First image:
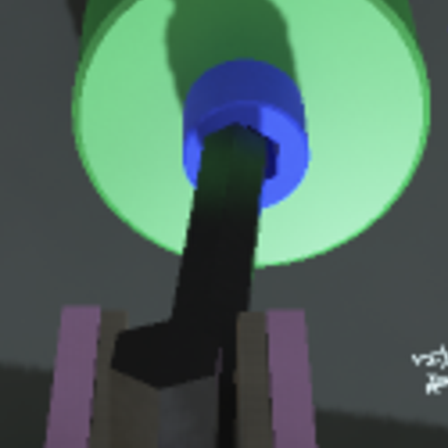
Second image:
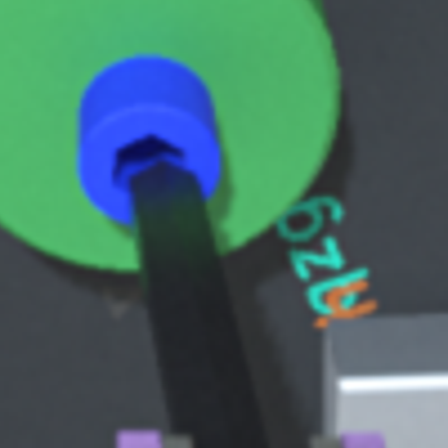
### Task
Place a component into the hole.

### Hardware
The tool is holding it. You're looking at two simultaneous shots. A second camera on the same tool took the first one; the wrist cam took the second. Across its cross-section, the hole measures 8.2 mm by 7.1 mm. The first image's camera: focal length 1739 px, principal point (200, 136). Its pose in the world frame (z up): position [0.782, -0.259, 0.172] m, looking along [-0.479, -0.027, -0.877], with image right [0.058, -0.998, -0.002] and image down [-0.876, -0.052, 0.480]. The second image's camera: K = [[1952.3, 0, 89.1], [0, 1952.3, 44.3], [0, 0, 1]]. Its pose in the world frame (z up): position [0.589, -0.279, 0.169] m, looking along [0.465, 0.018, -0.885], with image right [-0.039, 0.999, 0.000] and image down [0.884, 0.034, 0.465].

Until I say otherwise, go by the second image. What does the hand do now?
Swing the component's back end 5° to the left, pivoting on its leading end. Turn it 2° clockwise, as seen from its back end. Shift the component 1 mm to the left and 2 mm nearer to the camera. Then guide it straight in.
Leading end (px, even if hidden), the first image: (235, 151)
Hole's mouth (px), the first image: (245, 158)
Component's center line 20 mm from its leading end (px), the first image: (220, 249)
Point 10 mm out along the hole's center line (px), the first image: (247, 205)
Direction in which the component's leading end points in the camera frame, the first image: [0.09, -0.48, 0.87]
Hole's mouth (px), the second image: (149, 168)
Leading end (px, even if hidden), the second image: (162, 190)
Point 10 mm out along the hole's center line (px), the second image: (152, 224)
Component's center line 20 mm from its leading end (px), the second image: (189, 309)
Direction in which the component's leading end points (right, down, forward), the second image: [-0.09, -0.46, 0.88]
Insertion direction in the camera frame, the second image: [0.00, -0.47, 0.89]
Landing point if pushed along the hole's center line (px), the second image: (161, 182)
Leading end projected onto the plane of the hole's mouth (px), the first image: (235, 145)
